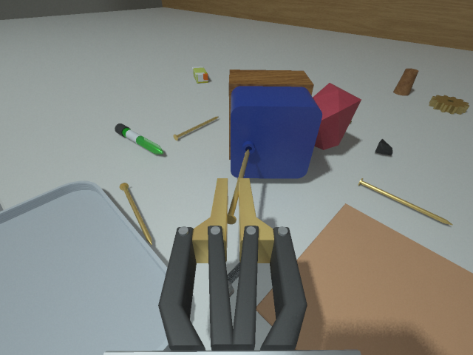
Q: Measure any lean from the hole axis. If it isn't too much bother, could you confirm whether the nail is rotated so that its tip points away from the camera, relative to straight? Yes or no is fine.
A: Yes
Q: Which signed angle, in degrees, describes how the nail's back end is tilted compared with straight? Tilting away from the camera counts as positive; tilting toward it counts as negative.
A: -2°
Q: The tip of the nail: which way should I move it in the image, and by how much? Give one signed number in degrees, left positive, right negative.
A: 11°
